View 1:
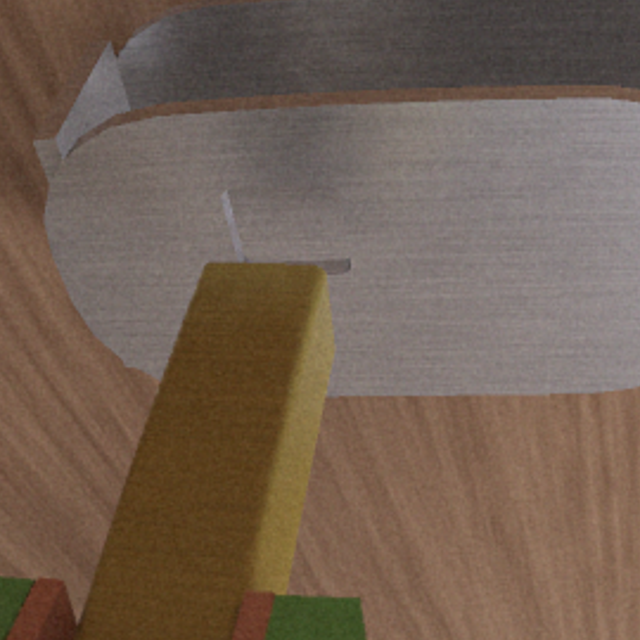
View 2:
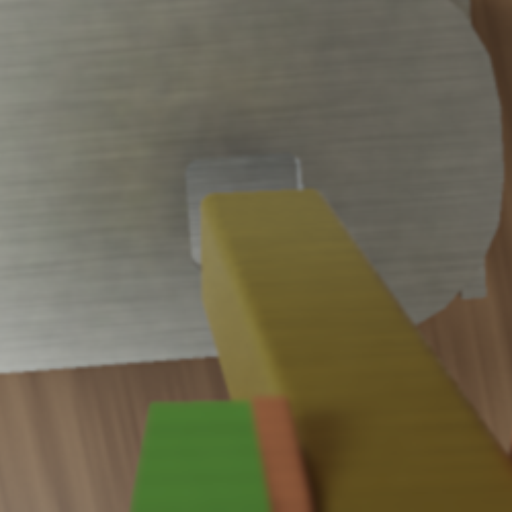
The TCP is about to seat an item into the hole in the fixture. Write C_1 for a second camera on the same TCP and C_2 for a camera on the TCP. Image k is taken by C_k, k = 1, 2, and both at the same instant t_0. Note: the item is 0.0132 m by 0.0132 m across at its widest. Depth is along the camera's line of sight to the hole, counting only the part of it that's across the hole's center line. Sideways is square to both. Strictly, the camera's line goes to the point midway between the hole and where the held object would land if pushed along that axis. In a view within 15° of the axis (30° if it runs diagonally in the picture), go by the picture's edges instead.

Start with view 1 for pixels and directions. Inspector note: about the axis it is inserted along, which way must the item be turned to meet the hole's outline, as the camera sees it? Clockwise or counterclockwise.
counterclockwise
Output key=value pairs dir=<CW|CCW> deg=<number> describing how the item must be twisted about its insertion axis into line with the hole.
dir=CCW deg=3
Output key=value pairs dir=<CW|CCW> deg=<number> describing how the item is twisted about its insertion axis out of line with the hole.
dir=CW deg=3
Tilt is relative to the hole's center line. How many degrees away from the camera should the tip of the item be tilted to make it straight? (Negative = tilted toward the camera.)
-3°
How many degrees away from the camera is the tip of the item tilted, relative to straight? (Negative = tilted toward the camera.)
3°
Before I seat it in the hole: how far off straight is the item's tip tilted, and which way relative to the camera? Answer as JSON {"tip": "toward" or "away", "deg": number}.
{"tip": "away", "deg": 3}
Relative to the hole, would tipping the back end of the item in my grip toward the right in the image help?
Yes
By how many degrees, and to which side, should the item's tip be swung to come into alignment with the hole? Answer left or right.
3 degrees, left
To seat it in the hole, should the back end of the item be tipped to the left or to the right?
right
